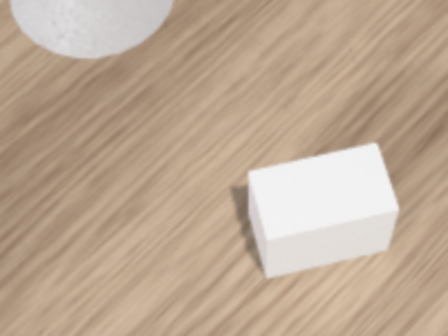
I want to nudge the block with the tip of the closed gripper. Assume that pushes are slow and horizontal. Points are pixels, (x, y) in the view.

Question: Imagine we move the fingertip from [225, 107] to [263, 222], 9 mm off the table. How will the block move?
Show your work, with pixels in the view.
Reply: In the view, it goes mostly down.
The center of mass is at [320, 212]. Projected to the push's height, it's at [319, 221].
The push's line passes left of the center of mass.
Pushing down, left of the center of mass, turns it counterclockwise.
Answer: It slides, and turns counterclockwise by about 40° (seen from above).
